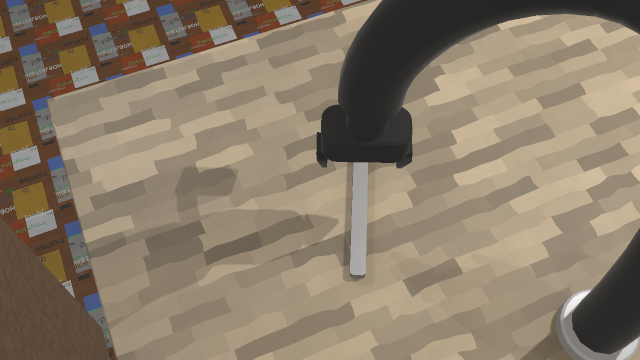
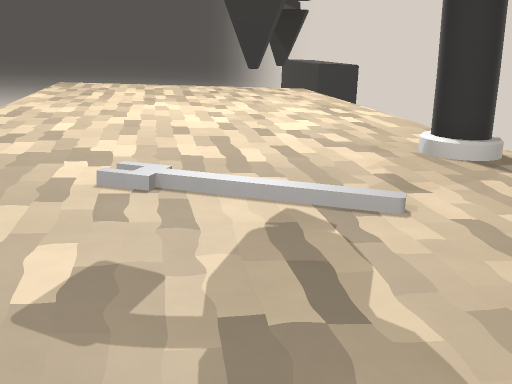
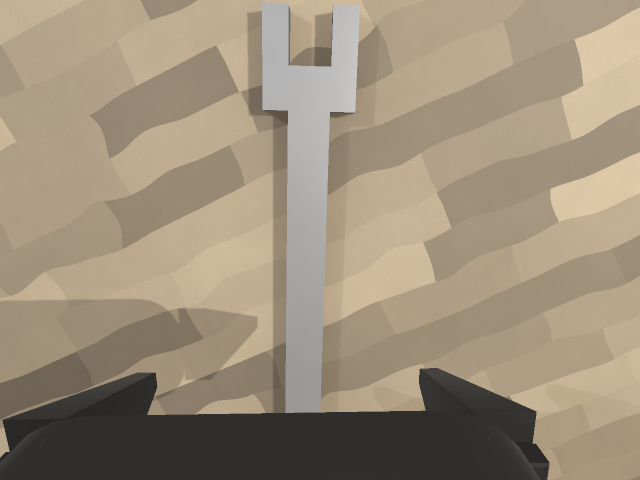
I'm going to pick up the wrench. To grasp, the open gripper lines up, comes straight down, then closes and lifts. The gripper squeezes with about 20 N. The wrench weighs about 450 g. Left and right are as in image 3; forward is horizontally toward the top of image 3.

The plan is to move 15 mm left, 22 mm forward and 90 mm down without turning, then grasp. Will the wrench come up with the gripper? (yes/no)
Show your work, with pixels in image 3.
Open fingertips: (190, 240) and (349, 238)
Their height above the table: 4 mm
Way in: clear.
The fingers overlap it by 7 mm from their tips.
Width at the pads: 18 mm
Once gripped, the pads press on it head-on.
Weight: about 450 g
Center of mass: (306, 236), 2 mm horizontally from the middle of where it's gripped
The pads can hold that.
Answer: yes
